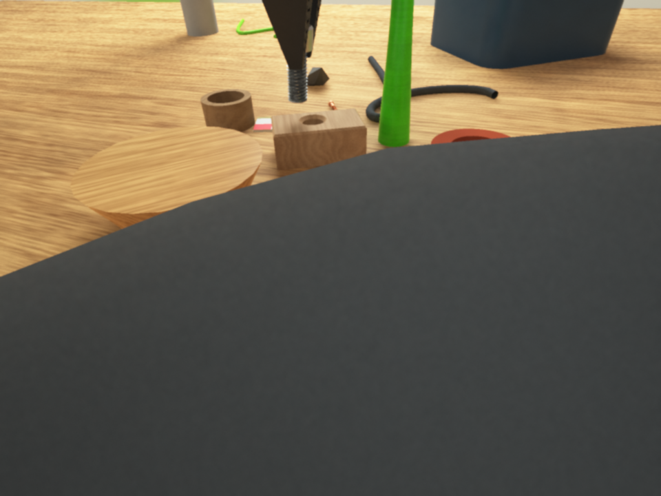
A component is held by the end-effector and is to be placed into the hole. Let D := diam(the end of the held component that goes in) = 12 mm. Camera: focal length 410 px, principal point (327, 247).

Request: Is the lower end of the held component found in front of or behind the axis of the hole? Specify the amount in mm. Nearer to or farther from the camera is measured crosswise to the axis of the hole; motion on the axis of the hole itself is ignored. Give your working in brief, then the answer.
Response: Tip at (297, 100), hole at (312, 119)
Gap along the axis ≈ 11.7 mm
Pushed straight in, it lands at (299, 119)
Its miss has a component of 1.5 px away from the viewer
Scale that way ≈ 0.61 px/mm
Offset = 1.5 / 0.61 = 2.5 mm
So: Behind, 2.5 mm

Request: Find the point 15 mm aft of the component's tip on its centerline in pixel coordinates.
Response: (297, 74)

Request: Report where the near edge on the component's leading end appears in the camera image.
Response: (297, 103)

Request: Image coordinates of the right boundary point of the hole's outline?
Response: (323, 118)

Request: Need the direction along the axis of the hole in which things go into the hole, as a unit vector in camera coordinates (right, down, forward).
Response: [0.04, 0.78, 0.62]

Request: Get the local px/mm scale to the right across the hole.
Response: 1.6

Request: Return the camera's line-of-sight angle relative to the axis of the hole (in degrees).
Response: 69°

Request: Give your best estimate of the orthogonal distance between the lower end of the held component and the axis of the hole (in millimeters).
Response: 8.7 mm
